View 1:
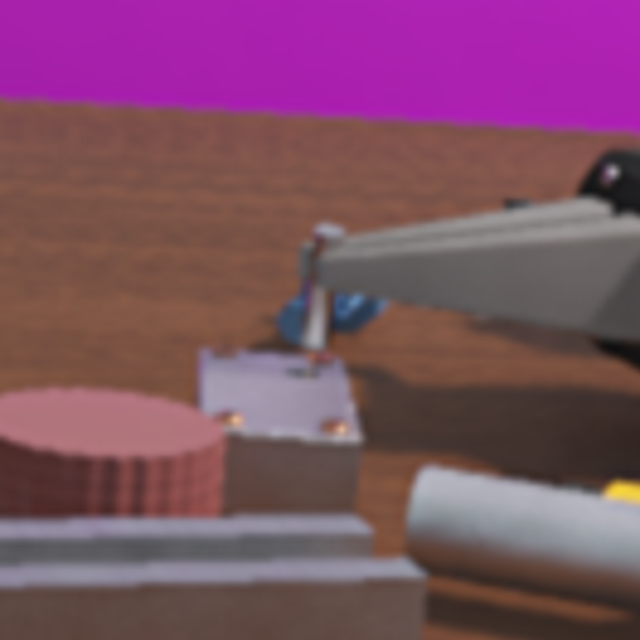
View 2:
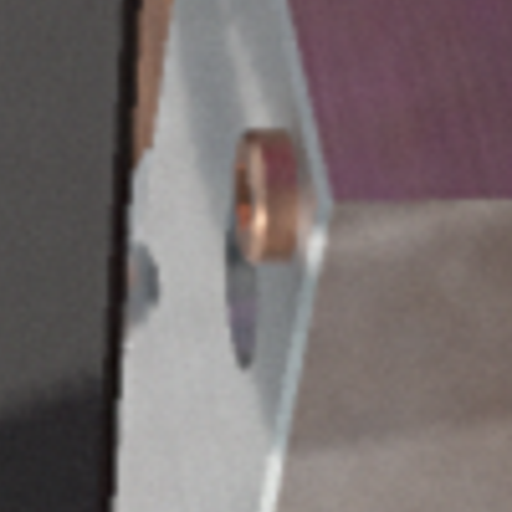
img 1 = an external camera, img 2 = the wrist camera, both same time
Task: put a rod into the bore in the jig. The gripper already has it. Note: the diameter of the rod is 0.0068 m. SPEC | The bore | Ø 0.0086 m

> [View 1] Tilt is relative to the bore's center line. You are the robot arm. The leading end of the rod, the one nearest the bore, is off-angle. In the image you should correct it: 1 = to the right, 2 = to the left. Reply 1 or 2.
1
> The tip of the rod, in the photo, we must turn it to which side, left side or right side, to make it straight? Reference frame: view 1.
right
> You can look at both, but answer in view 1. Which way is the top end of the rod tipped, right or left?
It's tipped right.
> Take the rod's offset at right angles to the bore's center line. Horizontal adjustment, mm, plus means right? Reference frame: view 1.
-2.5 mm
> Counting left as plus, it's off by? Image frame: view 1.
-2.5 mm
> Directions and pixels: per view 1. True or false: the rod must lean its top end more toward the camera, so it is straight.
False
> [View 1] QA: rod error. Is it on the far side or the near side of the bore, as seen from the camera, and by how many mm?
Far side, 3.5 mm
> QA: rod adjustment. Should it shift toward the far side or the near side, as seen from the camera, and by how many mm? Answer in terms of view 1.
Near side, 3.5 mm
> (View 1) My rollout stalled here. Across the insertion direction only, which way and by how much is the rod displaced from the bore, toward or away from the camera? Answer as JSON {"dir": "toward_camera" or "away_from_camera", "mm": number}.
{"dir": "away_from_camera", "mm": 3.5}
